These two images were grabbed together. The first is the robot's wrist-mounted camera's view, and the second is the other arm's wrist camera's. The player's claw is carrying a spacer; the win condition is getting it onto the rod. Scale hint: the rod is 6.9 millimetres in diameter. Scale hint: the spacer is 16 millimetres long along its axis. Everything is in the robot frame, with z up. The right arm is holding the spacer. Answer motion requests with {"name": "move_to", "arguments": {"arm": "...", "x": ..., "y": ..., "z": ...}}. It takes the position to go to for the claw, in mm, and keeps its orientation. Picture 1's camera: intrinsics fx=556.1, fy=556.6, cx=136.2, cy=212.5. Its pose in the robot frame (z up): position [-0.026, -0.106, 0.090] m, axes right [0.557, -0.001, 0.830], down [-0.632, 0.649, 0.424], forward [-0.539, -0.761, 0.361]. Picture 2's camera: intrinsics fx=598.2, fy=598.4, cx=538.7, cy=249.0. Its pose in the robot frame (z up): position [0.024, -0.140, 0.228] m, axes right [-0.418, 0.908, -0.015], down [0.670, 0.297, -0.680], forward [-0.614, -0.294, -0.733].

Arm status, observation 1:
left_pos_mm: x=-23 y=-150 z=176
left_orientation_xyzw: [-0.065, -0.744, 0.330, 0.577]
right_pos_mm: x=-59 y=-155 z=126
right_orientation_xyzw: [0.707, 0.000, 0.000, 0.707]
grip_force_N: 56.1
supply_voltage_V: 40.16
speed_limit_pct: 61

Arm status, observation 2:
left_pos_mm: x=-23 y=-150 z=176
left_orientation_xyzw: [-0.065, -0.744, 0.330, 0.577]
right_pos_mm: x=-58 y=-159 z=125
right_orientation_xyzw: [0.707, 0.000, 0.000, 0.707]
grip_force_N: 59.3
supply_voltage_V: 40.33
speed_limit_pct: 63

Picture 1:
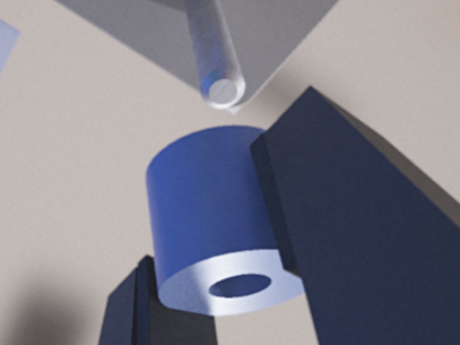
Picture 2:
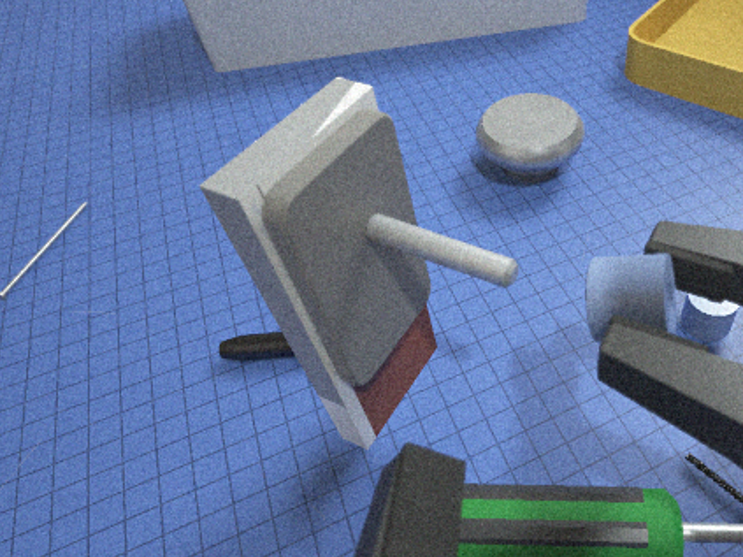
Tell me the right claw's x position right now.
-58
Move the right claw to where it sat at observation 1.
{"name": "move_to", "arguments": {"arm": "right", "x": -59, "y": -155, "z": 126}}
